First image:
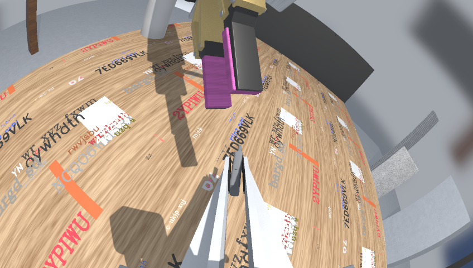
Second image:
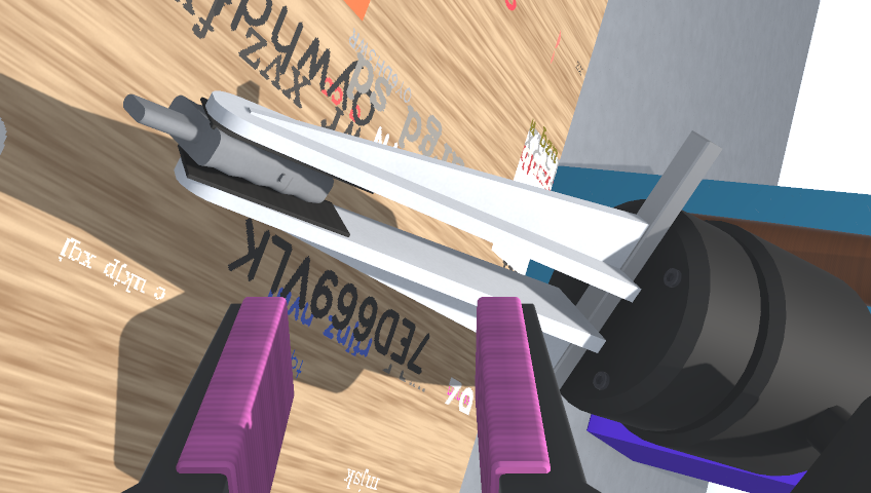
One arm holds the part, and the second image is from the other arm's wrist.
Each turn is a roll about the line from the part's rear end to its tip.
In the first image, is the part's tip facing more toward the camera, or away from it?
away
